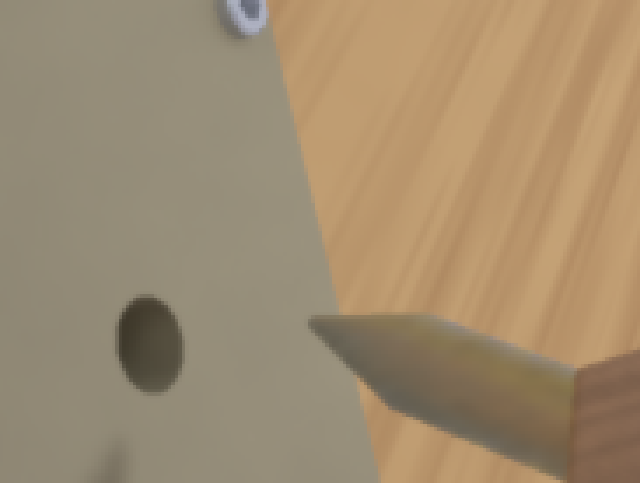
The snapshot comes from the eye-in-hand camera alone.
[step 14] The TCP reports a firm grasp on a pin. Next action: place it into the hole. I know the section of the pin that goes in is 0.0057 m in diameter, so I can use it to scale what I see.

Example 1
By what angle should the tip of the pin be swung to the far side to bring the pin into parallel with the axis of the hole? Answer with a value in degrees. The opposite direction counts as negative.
-16

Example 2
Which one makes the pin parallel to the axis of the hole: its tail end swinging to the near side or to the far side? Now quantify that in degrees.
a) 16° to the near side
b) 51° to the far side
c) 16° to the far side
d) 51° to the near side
c

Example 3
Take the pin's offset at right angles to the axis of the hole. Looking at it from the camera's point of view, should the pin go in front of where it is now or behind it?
behind

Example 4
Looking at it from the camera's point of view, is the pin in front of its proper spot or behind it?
front

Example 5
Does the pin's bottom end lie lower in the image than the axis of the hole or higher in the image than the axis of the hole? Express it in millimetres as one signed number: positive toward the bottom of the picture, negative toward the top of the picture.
0.2

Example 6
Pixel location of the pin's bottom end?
x=313, y=322

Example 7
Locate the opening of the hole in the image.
x=150, y=344

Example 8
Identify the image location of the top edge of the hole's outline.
x=143, y=295

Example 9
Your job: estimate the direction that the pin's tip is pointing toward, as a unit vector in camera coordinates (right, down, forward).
[-0.80, -0.23, 0.55]

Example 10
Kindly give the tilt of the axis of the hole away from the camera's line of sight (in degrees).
51

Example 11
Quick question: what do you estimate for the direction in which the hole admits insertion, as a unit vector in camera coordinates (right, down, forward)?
[-0.93, 0.15, 0.34]

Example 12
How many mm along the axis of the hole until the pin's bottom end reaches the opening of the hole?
12.2 mm

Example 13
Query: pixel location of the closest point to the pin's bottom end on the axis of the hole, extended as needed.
x=320, y=318

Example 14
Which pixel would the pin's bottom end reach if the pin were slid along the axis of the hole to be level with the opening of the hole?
x=143, y=348
